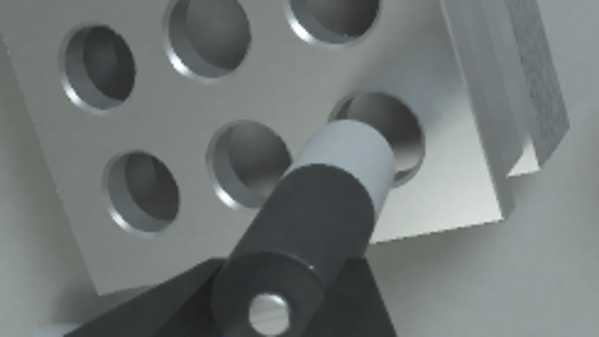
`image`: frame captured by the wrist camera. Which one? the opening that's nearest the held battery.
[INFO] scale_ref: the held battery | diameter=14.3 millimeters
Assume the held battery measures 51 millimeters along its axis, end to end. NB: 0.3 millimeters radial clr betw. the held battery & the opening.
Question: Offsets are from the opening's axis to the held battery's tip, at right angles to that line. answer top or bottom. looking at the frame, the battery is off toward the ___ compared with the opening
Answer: bottom
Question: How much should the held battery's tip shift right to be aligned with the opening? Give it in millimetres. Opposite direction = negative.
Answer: +2
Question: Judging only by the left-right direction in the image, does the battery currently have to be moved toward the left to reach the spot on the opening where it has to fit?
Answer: No
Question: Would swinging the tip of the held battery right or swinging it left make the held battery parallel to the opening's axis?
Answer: Right
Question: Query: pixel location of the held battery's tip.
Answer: (348, 165)
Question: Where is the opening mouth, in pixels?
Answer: (374, 140)
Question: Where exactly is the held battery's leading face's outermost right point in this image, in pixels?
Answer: (395, 164)
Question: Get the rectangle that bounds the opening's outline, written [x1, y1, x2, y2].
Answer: [330, 93, 420, 185]
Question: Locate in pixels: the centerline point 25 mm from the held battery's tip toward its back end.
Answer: (315, 226)
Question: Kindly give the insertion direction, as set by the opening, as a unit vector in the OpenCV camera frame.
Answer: [0.21, -0.39, 0.90]
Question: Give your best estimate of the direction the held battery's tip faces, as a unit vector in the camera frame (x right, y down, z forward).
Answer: [0.00, -0.39, 0.92]
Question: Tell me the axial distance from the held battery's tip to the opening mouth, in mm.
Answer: 7
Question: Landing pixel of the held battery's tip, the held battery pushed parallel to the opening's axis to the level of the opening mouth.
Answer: (365, 150)
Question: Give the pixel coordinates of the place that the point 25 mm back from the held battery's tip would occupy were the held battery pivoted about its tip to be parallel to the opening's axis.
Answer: (278, 226)
